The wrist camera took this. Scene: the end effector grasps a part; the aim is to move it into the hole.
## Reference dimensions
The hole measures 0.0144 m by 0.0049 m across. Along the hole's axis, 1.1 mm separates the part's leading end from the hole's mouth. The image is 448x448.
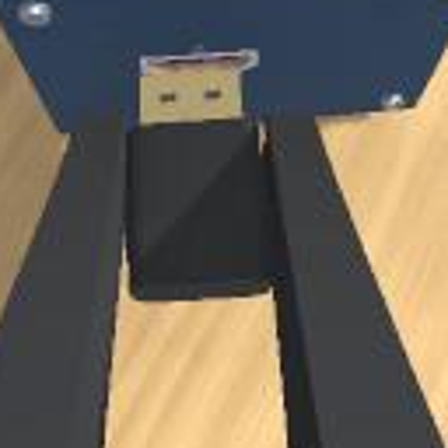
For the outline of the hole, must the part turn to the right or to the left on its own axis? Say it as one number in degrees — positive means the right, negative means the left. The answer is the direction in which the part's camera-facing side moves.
1

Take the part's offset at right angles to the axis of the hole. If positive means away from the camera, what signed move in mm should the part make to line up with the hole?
-1.9 mm

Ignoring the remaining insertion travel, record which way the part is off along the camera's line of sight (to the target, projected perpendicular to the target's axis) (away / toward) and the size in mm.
Away, 1.9 mm

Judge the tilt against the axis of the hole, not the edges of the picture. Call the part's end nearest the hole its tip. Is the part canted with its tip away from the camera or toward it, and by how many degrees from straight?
Tip away from the camera, 7°

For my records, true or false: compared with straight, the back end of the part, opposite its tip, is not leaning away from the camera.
True

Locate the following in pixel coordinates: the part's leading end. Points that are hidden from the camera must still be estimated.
[190, 78]

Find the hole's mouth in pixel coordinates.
[199, 65]

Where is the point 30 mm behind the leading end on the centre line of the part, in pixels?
[200, 279]
